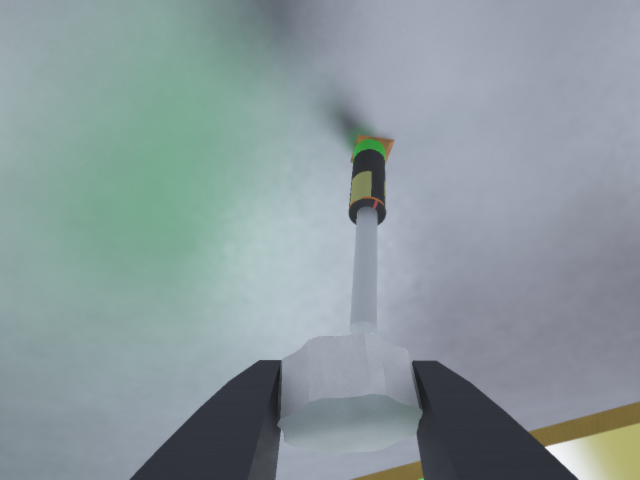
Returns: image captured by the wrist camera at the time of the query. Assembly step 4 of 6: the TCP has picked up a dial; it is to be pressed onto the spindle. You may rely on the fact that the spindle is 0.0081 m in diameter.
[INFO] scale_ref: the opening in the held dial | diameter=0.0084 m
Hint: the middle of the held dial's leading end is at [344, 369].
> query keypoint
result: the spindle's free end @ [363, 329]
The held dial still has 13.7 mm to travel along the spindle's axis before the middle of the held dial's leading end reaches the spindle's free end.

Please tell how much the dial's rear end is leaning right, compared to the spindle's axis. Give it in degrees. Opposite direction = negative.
9
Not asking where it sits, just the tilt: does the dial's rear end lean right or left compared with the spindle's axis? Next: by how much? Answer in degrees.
Right, 9°
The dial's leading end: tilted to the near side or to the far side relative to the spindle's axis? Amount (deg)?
0°
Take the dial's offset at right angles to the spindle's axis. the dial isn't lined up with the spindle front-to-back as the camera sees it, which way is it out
forward, toward the camera
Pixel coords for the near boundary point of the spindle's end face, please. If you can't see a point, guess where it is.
[363, 321]
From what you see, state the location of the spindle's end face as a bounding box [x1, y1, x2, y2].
[349, 321, 377, 337]
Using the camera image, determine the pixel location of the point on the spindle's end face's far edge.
[362, 337]
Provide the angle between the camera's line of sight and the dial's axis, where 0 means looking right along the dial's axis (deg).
61°
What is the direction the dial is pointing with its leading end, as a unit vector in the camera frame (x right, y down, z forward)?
[-0.04, -0.67, 0.74]
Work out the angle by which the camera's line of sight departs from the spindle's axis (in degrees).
55°
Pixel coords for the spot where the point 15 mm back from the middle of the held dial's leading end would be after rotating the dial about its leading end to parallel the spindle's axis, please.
[340, 426]
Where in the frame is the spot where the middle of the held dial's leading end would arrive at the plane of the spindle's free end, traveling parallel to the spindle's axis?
[347, 326]
